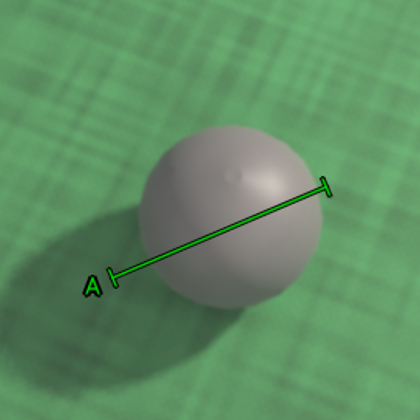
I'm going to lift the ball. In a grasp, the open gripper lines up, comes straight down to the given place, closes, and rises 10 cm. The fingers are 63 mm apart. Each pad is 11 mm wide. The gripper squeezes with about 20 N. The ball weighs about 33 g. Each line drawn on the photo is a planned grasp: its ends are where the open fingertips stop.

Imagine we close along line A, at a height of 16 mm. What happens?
It's held firmly, and lifts cleanly.
